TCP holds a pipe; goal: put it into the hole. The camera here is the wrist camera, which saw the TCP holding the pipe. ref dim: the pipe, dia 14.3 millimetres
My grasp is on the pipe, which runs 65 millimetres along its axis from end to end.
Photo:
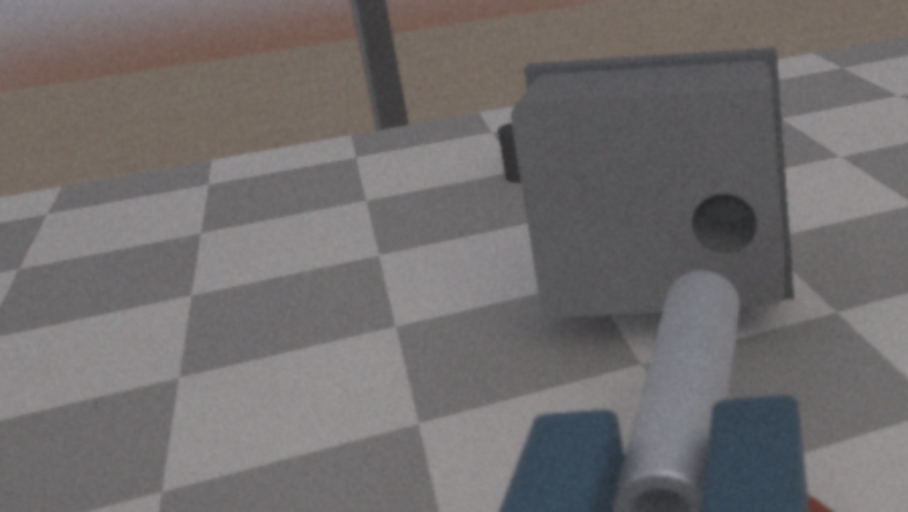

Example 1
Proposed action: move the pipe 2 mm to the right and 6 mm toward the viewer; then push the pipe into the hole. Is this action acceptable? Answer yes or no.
No. That move goes the wrong way. Shift the pipe 2 mm to the right and 6 mm away from the viewer. Then push it straight in.
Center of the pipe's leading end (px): (702, 303)
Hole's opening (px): (724, 224)
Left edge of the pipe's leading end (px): (666, 298)
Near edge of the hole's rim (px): (728, 194)
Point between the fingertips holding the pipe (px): (672, 458)
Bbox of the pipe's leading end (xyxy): [666, 270, 739, 336]
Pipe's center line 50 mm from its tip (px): (673, 454)
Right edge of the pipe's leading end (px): (738, 309)
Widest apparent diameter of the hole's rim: 65 px
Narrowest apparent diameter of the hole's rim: 60 px
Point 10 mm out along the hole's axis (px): (722, 241)
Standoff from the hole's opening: 55 mm
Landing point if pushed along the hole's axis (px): (719, 199)
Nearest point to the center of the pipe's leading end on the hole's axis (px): (709, 333)
